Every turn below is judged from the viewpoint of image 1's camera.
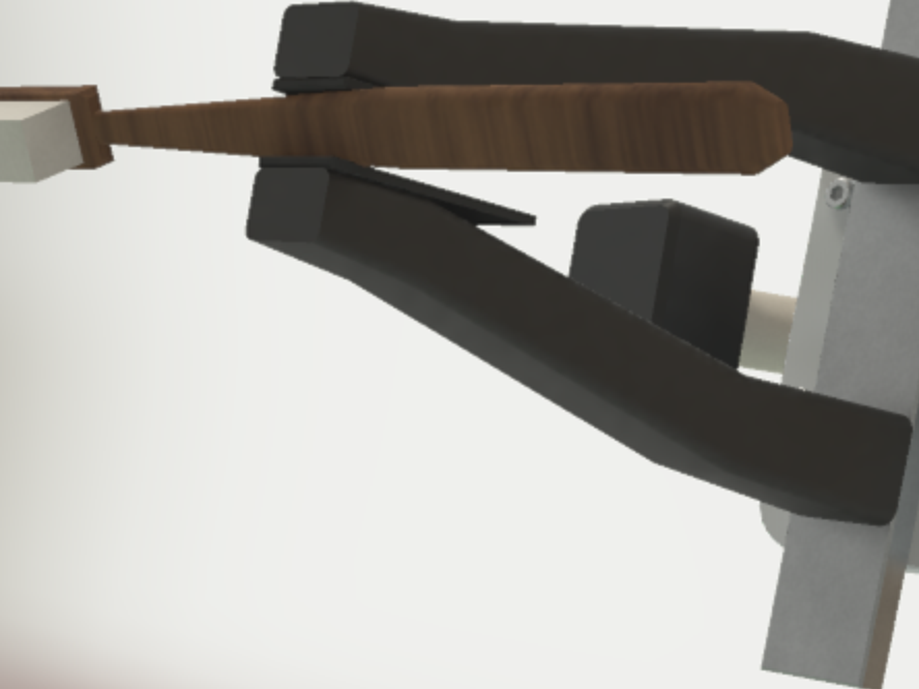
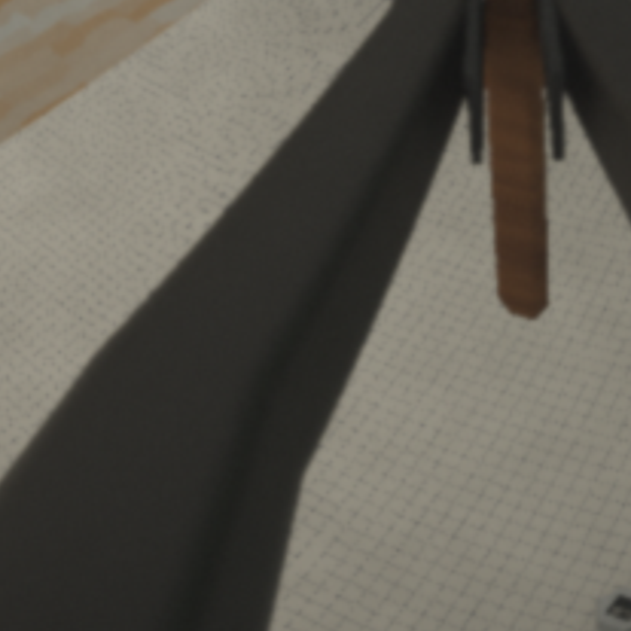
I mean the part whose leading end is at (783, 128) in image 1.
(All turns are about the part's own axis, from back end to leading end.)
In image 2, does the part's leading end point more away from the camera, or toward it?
Away
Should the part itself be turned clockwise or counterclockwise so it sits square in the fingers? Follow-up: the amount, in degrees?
Clockwise, 30°
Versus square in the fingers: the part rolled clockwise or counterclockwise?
Counterclockwise
